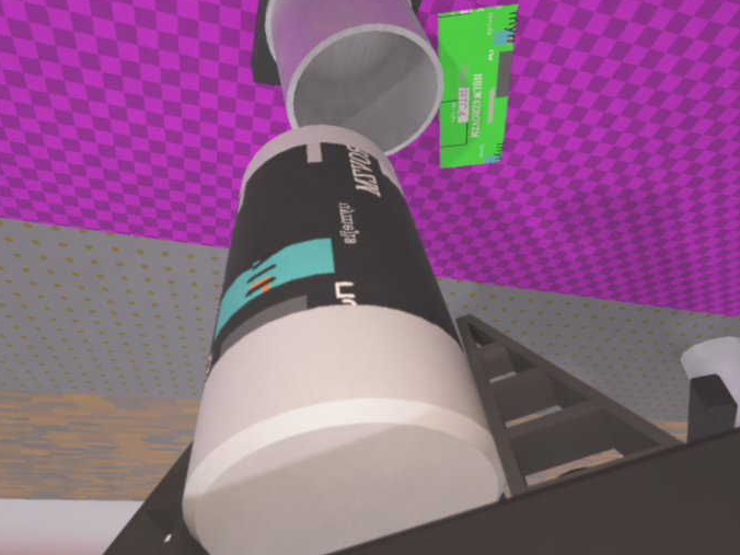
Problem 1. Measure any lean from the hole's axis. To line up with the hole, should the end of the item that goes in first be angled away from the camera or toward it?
toward
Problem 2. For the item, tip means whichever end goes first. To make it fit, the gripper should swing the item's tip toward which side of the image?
Left
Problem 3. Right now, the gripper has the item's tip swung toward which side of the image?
Right
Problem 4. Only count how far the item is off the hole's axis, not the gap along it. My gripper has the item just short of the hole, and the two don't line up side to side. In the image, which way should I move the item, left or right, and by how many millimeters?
Right, 23.2 mm
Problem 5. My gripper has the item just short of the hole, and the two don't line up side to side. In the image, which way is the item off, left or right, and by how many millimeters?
Left, 23.2 mm
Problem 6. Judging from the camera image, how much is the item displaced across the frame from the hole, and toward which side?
23.2 mm toward the left
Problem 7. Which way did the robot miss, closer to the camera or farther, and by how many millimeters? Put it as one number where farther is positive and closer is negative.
+0.8 mm
